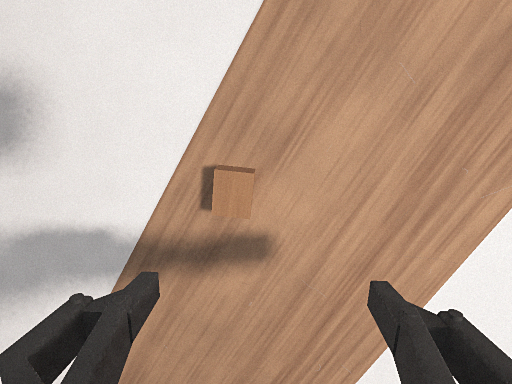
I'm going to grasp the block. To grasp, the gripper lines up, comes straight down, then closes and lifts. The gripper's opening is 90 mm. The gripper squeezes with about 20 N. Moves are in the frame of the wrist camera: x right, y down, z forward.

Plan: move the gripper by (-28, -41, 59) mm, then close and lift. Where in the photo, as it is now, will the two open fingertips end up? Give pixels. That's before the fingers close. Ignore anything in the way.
(145, 191) and (288, 195)

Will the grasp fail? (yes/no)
no

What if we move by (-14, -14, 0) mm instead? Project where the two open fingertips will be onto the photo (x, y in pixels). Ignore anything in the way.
(126, 251) and (334, 259)
